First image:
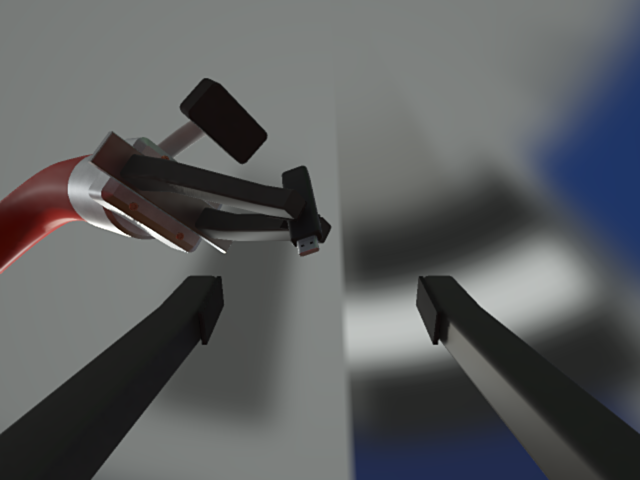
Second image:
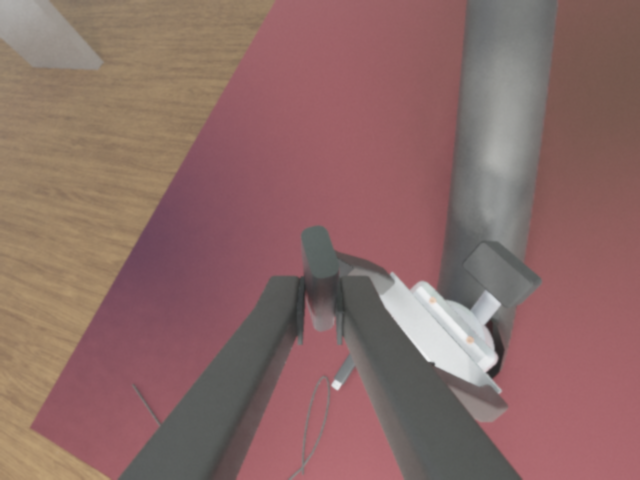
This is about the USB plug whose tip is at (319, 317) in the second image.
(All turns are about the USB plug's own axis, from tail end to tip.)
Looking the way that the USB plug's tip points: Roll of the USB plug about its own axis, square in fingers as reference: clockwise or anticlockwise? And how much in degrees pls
Anticlockwise, 16.3°
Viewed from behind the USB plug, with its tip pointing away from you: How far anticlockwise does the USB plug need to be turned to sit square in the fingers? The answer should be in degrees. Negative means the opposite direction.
-16.3
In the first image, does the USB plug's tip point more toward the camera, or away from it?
Toward
